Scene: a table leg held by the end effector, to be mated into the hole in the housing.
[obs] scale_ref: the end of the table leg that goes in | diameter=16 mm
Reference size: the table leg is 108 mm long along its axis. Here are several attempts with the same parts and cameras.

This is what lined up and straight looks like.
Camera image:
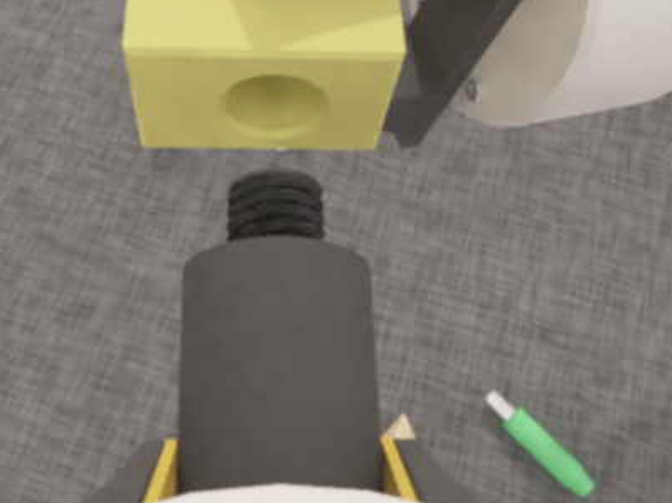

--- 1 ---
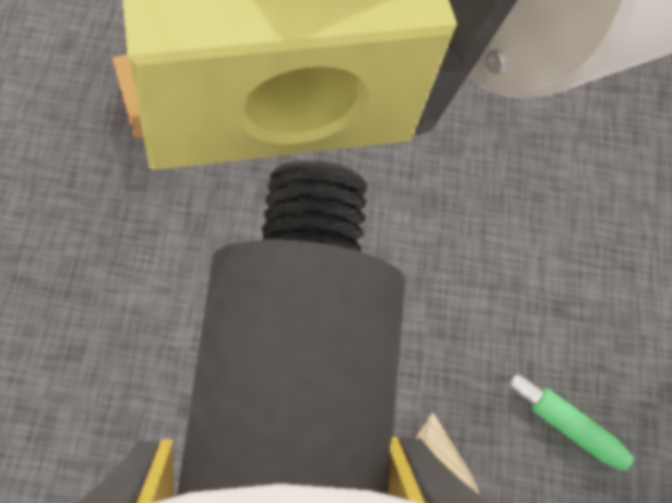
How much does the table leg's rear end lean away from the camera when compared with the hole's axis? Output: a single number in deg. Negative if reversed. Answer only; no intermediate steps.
+4

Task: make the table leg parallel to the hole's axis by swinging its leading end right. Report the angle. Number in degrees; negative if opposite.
-17

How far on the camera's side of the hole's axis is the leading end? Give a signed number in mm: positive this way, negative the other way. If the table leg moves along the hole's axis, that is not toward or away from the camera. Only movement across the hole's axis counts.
-9.8

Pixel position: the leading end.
(318, 179)

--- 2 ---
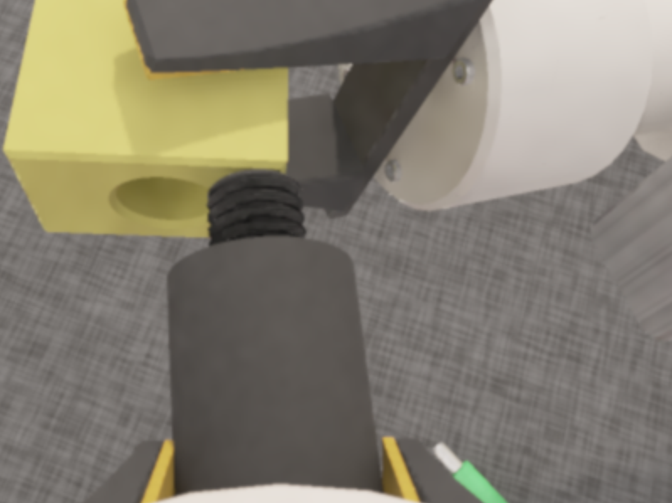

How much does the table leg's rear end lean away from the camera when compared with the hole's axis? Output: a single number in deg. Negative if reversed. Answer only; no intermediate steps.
-1

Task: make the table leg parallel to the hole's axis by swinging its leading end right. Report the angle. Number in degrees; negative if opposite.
+6

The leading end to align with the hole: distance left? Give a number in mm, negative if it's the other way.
+14.7

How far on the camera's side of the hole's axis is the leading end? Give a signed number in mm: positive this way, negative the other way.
+9.2

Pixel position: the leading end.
(253, 191)

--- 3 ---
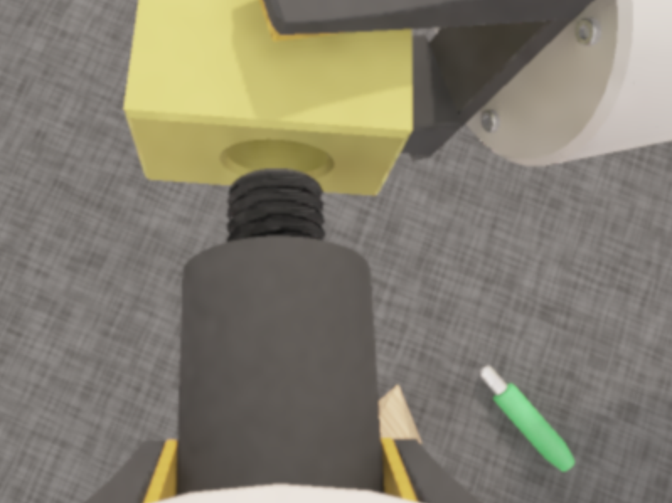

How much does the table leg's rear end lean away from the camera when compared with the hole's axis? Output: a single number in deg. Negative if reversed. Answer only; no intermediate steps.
-9

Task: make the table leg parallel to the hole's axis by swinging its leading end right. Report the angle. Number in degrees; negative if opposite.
+4

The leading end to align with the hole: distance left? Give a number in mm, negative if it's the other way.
0.0

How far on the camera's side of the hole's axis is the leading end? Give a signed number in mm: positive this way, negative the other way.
+4.2

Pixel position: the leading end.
(275, 189)

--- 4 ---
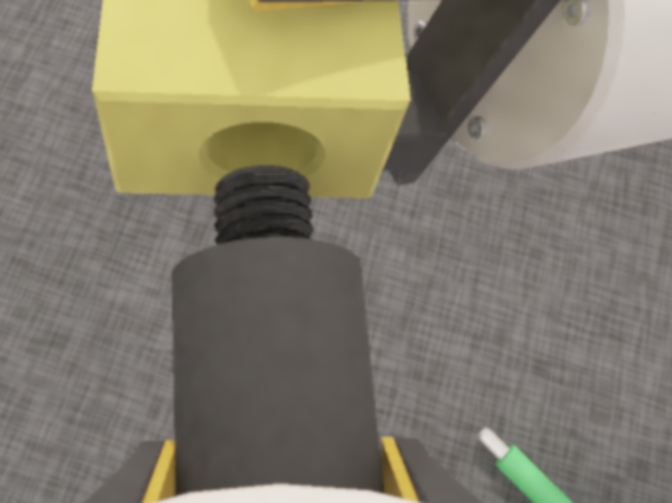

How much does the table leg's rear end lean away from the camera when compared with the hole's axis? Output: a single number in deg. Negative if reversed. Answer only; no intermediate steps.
+2

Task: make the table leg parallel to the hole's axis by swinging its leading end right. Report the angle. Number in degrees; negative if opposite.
+3

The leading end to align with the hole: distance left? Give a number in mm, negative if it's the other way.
-0.1

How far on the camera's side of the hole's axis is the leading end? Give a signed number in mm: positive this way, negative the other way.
-5.5

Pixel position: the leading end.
(261, 185)

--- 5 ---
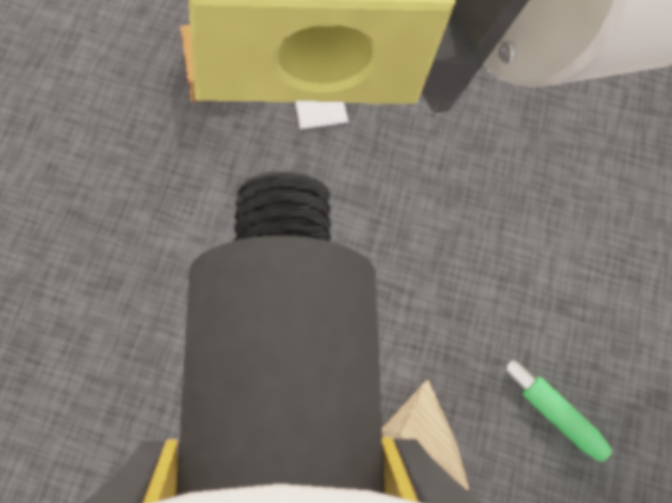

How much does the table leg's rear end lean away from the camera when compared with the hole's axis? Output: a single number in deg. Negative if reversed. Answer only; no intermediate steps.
-2

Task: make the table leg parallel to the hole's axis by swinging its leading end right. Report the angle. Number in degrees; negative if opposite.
-1

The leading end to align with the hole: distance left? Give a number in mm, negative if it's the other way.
-8.3

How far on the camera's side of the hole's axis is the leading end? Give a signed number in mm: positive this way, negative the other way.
+0.9

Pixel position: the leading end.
(283, 192)

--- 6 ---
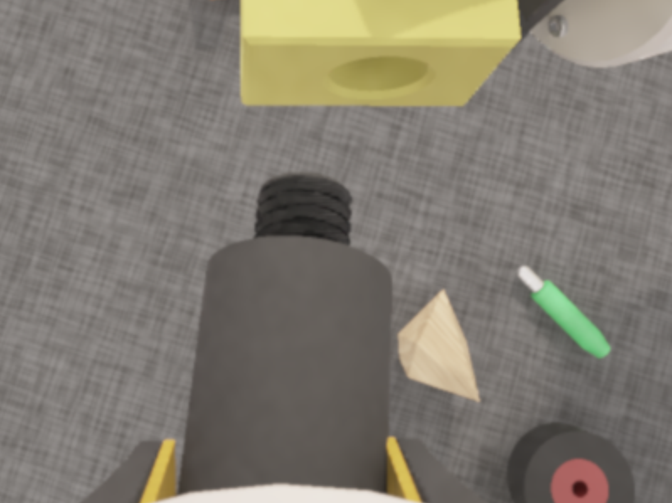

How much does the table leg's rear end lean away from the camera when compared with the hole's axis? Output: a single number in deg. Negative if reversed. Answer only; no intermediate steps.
-17

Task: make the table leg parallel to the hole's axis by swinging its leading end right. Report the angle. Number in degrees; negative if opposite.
-4

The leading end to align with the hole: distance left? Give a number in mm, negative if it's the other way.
-13.4

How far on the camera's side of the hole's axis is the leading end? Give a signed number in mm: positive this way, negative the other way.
+5.6

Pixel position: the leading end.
(304, 194)

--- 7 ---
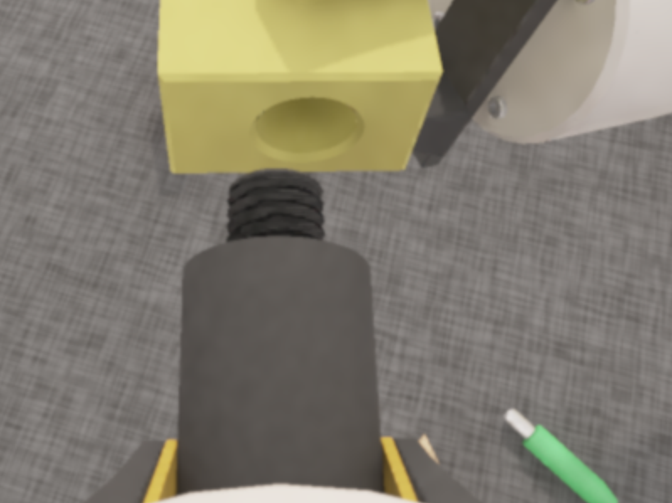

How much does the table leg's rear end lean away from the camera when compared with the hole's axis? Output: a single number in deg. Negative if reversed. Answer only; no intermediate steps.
+1

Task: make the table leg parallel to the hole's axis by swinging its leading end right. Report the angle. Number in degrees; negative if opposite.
-2

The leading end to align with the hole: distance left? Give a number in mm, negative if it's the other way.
-6.0

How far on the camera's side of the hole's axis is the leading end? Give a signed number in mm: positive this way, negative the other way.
+0.9

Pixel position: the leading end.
(275, 189)
